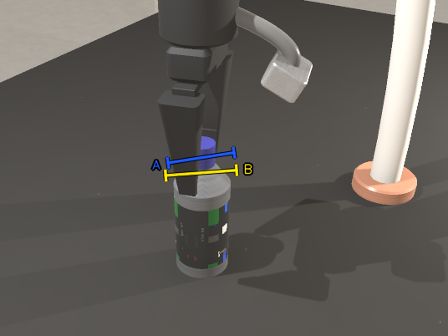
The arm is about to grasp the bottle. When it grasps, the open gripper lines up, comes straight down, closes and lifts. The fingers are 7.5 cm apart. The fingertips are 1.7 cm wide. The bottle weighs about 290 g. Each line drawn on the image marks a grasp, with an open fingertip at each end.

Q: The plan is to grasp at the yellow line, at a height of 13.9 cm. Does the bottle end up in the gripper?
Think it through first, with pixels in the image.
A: Open fingertips: (165, 175) and (236, 170)
Way in: clear.
The fingers overlap it by 2.5 cm from their tips.
They only catch its edge, so the first finger pushes it aside.
Answer: No
